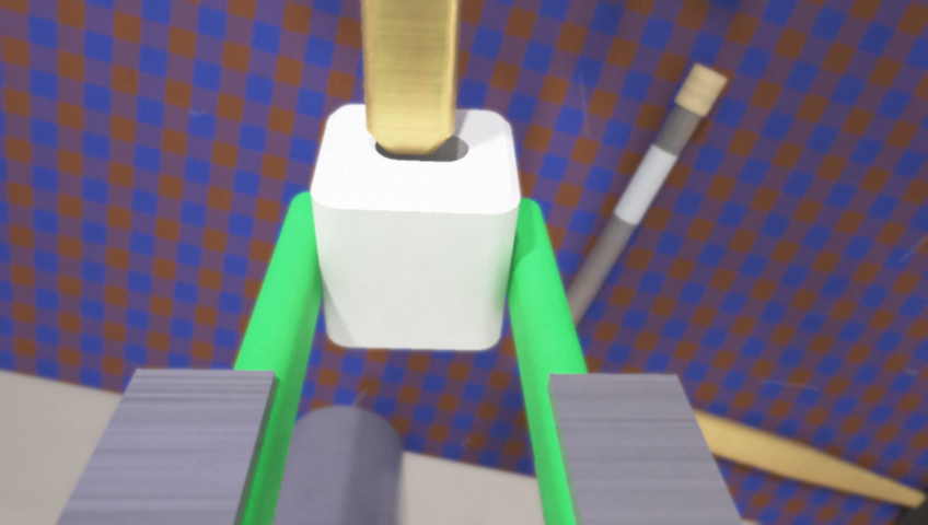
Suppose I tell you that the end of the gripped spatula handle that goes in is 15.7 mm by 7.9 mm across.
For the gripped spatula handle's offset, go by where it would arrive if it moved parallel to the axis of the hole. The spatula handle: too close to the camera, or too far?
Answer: Too close
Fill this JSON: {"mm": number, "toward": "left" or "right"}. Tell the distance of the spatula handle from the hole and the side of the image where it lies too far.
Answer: {"mm": 2.2, "toward": "left"}
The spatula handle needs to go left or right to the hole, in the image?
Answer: Right
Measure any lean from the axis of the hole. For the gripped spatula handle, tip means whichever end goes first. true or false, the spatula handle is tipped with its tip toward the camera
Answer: true
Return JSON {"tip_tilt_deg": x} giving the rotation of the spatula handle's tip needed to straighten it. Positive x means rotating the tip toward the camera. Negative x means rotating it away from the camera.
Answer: {"tip_tilt_deg": -2}
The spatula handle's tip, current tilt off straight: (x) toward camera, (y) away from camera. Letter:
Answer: x
